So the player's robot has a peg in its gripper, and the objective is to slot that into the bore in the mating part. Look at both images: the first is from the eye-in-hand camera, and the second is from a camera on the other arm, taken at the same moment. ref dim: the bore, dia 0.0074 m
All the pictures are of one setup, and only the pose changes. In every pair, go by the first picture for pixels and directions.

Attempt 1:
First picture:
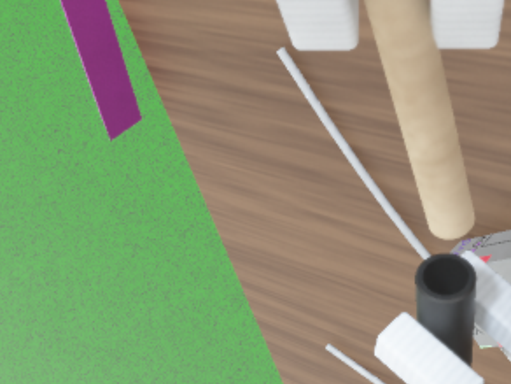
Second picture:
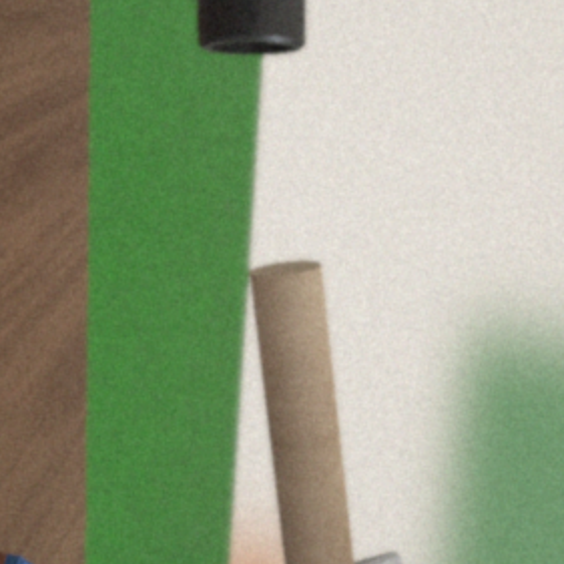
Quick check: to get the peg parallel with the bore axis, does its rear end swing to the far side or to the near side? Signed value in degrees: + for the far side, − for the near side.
1

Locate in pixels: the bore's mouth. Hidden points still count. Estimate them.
[445, 276]

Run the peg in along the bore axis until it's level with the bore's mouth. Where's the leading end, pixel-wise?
[450, 300]

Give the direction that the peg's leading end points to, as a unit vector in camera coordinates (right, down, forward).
[0.17, 0.54, 0.82]

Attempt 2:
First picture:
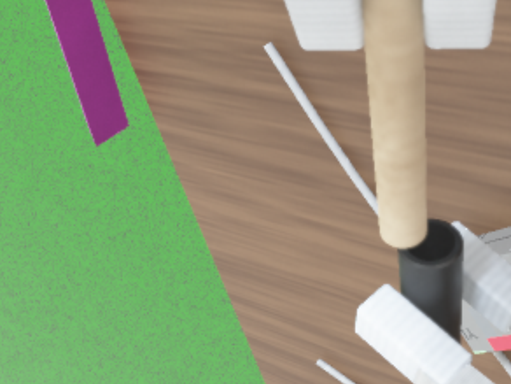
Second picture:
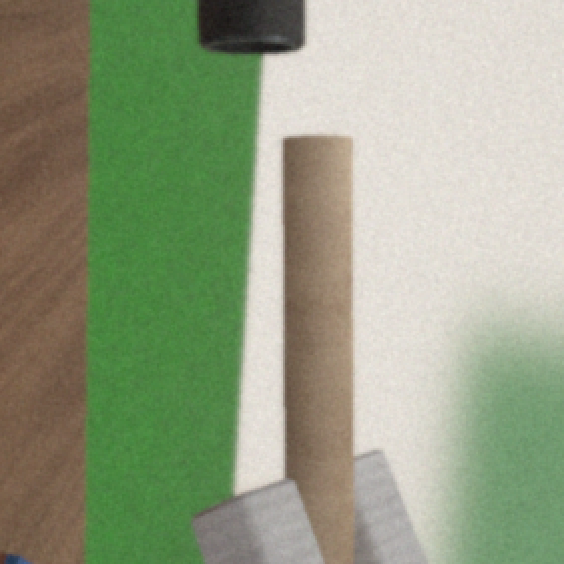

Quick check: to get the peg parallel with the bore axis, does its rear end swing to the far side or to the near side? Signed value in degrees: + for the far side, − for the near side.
1

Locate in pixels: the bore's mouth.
[430, 241]

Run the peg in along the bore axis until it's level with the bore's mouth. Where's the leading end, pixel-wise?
[405, 266]

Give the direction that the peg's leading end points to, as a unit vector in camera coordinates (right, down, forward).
[0.00, 0.58, 0.81]

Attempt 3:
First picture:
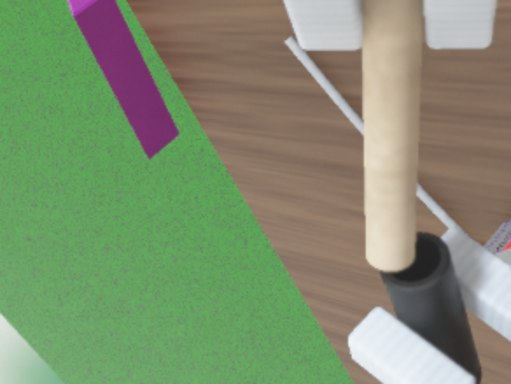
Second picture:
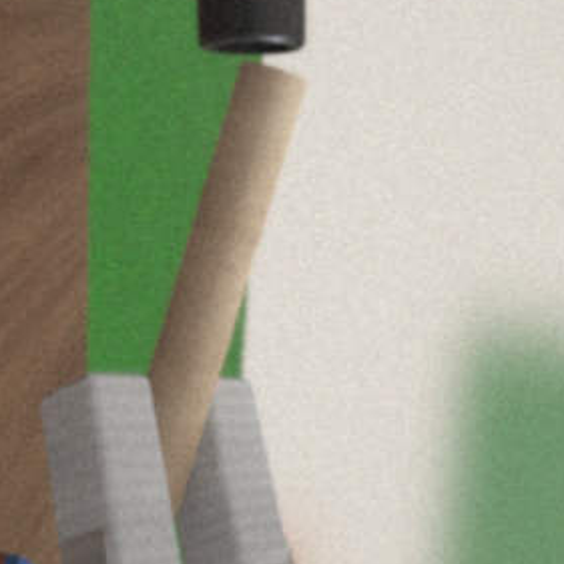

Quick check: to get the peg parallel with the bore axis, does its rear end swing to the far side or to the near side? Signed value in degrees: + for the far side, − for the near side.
-8

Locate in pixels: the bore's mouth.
[413, 259]

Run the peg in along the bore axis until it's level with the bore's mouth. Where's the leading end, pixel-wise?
[393, 262]

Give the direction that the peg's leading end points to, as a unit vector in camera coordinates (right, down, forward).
[-0.04, 0.71, 0.70]

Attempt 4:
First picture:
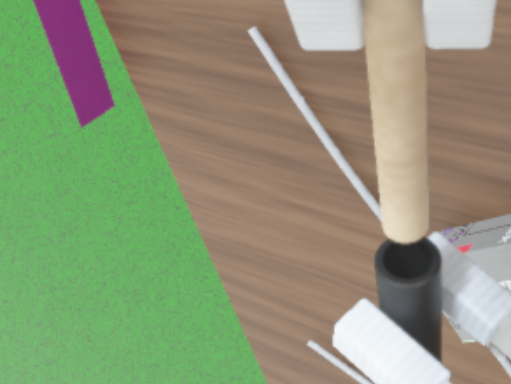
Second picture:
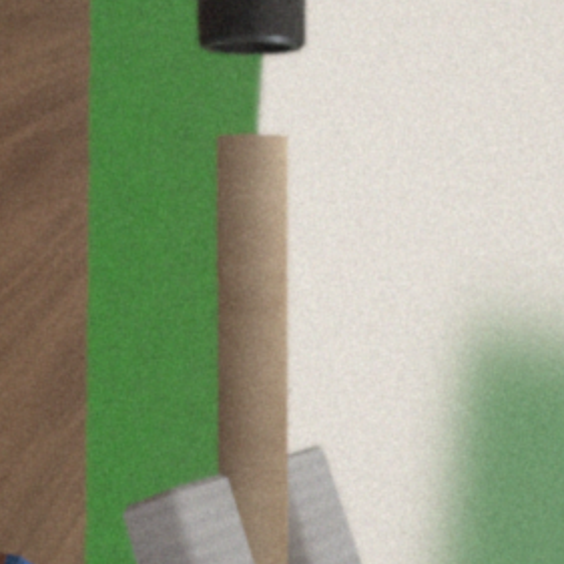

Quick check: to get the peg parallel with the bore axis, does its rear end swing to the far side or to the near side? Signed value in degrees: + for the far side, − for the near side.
0

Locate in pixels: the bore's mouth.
[407, 258]

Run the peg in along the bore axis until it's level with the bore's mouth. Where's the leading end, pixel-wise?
[407, 258]

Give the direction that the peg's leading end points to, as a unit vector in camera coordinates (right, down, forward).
[0.01, 0.56, 0.83]

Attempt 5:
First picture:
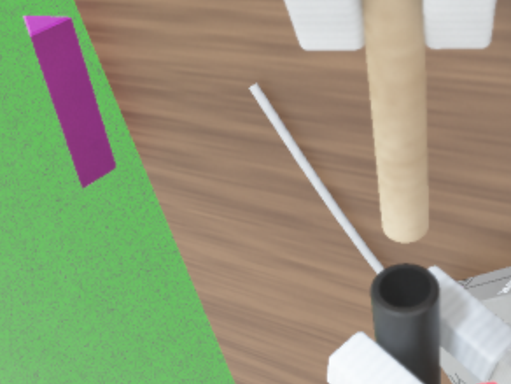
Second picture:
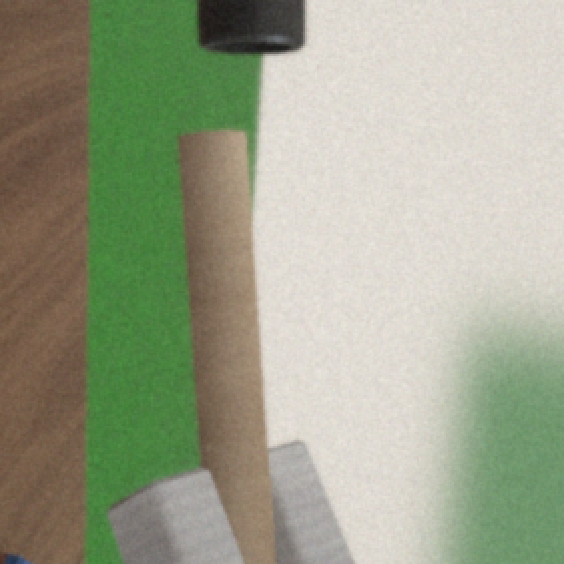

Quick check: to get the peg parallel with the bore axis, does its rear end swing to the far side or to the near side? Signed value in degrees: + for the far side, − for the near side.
5

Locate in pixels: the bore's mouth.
[404, 287]

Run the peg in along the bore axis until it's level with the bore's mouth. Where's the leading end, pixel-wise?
[407, 261]

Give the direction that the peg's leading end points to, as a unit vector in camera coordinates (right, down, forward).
[0.01, 0.56, 0.83]

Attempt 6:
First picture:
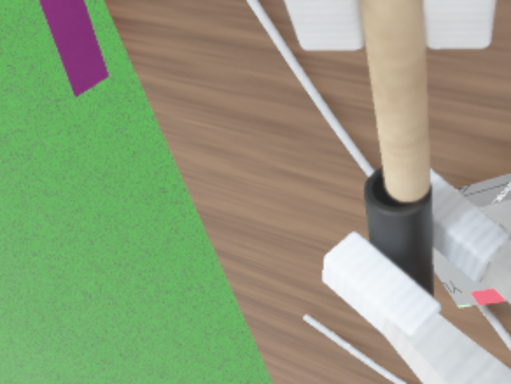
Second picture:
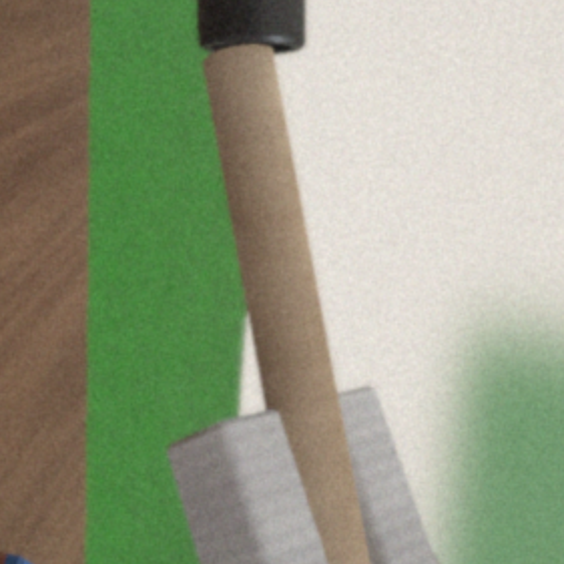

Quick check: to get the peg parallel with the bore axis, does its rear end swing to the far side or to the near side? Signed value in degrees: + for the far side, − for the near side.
14

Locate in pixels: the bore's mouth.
[397, 187]

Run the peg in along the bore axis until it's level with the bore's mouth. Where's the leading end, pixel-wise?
[408, 185]

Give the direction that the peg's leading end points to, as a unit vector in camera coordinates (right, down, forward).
[0.01, 0.34, 0.94]
